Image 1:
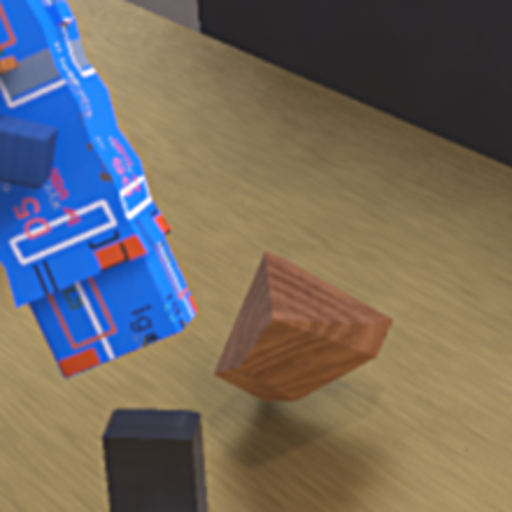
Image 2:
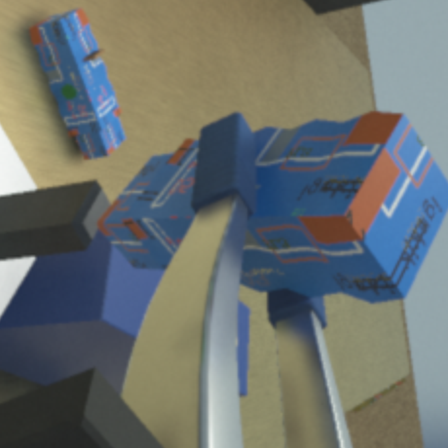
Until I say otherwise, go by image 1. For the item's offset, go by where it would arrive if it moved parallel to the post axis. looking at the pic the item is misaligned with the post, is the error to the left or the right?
to the left

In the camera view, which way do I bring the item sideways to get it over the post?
To the right

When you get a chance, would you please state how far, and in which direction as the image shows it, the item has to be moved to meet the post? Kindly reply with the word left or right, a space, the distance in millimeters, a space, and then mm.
right 2 mm

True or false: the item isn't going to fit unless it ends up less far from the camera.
True

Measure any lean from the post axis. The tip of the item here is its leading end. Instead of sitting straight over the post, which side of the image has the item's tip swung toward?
Right

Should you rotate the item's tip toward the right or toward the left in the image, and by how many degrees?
Toward the left, 20°

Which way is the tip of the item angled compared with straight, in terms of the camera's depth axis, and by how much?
Toward the camera, 20°

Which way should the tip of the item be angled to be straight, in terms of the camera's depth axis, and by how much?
Away from the camera, 20°
